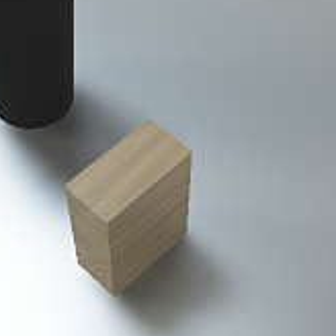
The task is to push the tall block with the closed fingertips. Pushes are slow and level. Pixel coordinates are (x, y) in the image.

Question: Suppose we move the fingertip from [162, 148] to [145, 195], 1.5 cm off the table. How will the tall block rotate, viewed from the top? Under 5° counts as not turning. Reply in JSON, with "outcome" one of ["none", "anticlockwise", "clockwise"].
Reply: {"outcome": "none"}
